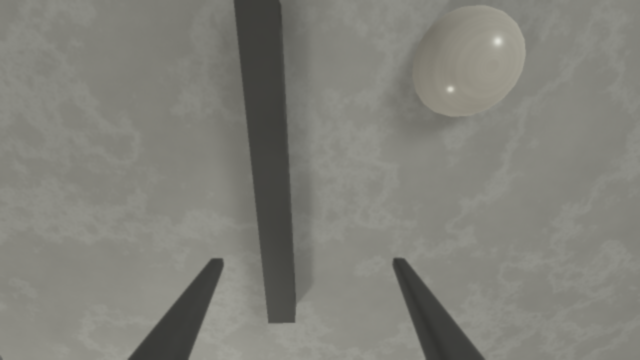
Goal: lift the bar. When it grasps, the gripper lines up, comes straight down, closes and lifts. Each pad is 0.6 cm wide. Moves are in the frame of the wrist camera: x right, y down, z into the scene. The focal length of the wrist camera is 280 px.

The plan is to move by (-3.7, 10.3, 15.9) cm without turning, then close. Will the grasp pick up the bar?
No

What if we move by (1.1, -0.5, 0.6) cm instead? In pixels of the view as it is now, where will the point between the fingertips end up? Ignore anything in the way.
(333, 246)

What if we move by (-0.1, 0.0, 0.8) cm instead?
(308, 257)

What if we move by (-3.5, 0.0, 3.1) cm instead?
(245, 245)

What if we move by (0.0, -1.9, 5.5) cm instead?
(312, 206)

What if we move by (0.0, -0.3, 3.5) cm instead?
(311, 238)

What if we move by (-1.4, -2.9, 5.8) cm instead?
(290, 189)

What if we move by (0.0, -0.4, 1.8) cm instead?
(310, 243)
